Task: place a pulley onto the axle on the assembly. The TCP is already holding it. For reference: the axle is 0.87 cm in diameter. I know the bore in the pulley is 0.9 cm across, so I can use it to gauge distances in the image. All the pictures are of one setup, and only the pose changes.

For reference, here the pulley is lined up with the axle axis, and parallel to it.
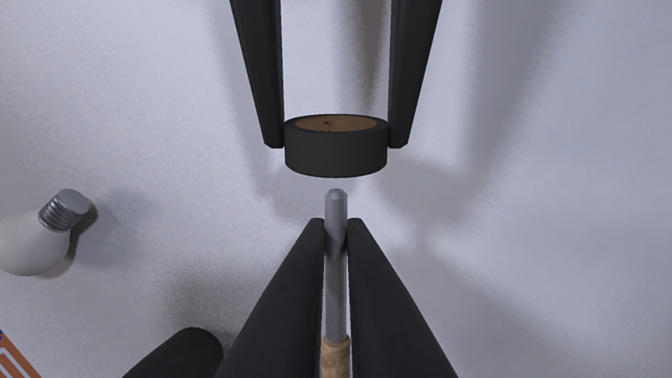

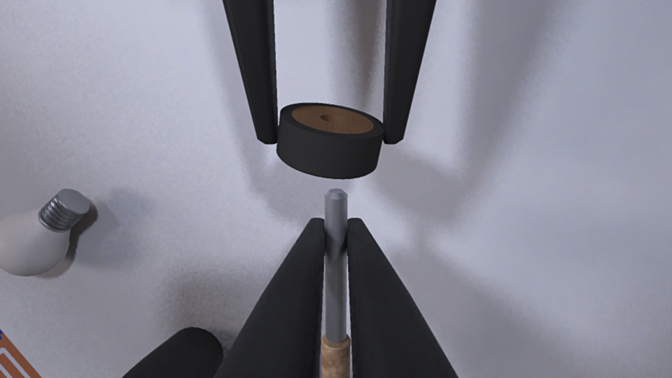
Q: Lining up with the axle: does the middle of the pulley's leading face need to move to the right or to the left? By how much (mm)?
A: 3.3 mm right

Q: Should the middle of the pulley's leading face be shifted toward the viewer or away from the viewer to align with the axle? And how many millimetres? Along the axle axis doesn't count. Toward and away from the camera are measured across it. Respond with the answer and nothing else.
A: 0.7 mm toward
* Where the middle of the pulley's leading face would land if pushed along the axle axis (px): [327, 190]

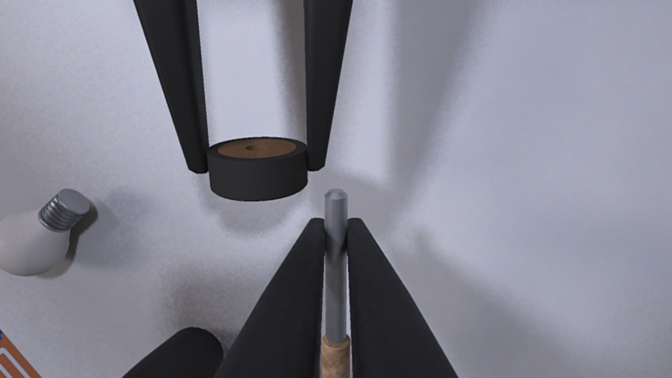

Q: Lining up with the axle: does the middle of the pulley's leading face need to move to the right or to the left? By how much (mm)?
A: 28.5 mm right

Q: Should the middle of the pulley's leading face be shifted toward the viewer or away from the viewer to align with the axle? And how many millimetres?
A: 9.0 mm toward
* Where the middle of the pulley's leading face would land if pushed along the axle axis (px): [260, 185]

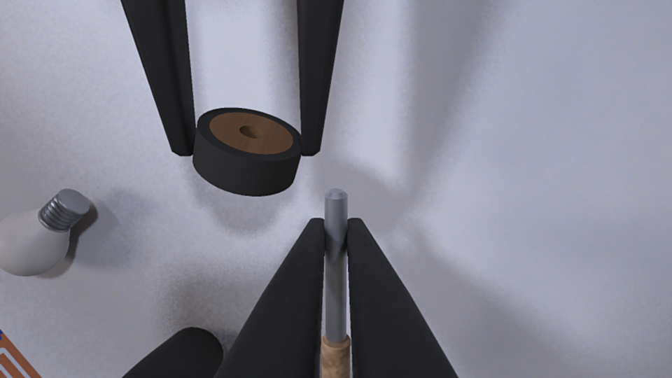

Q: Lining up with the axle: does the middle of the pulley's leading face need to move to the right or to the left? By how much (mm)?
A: 32.8 mm right
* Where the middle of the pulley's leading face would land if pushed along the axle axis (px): [246, 191]

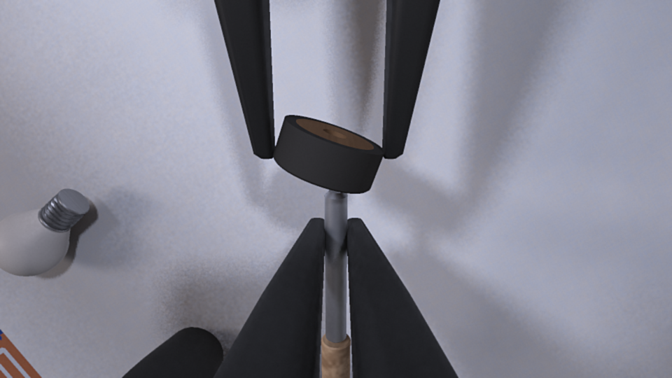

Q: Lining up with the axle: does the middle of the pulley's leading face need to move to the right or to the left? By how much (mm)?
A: 5.1 mm right

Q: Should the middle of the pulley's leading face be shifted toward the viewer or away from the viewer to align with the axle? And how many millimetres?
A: 2.8 mm away
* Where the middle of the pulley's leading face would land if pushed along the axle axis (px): [322, 193]

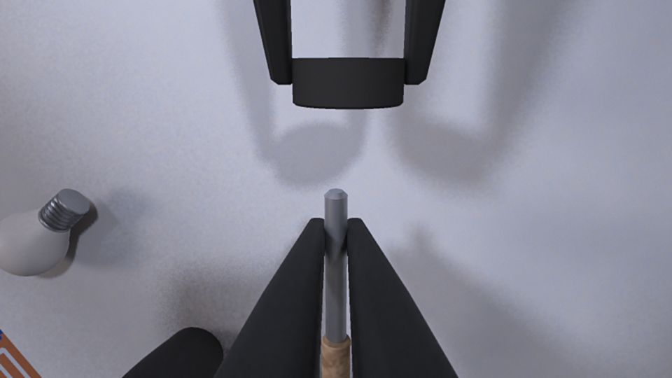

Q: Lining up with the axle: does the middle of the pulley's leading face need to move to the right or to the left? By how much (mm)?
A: 4.0 mm left

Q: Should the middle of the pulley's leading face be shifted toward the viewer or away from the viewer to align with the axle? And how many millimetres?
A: 4.8 mm away
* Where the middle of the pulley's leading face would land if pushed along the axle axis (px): [346, 195]

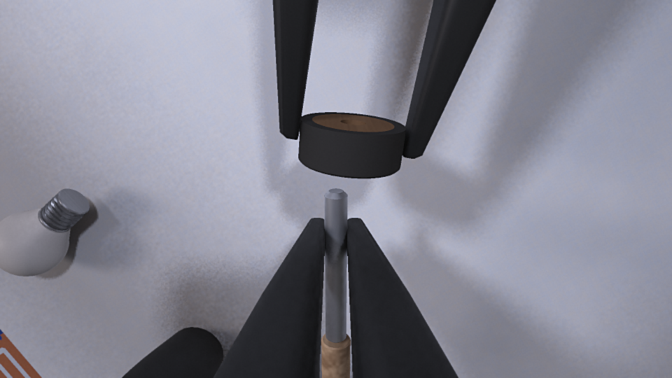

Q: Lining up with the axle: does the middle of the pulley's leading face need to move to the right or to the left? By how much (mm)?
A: 4.8 mm left

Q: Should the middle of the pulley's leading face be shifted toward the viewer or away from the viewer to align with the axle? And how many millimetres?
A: 1.0 mm away
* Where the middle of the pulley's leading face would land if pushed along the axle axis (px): [348, 191]

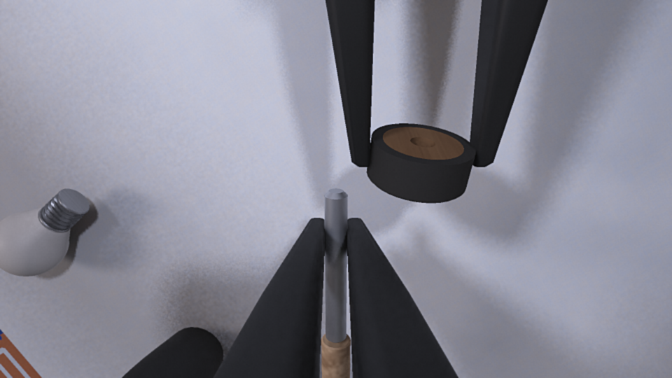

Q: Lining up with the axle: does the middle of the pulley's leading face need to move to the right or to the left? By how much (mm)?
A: 29.2 mm left

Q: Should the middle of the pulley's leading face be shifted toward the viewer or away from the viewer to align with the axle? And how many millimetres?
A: 4.5 mm toward
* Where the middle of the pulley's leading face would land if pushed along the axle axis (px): [414, 189]
